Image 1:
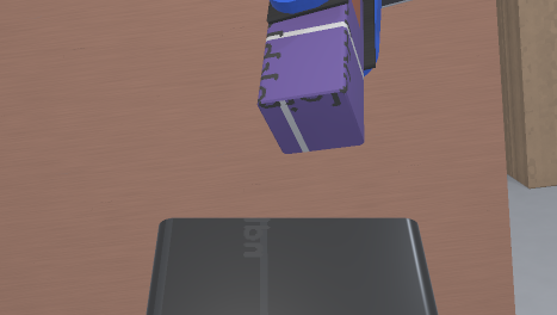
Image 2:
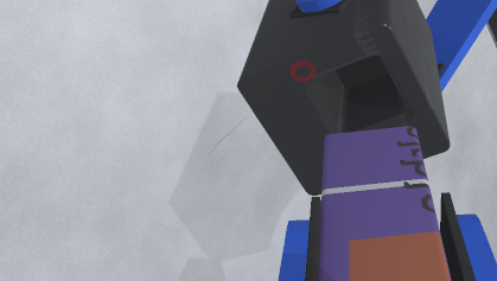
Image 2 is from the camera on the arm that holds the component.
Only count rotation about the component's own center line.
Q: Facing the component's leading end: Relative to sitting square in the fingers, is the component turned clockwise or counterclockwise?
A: clockwise
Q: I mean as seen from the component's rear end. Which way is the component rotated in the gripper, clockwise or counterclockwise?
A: counterclockwise
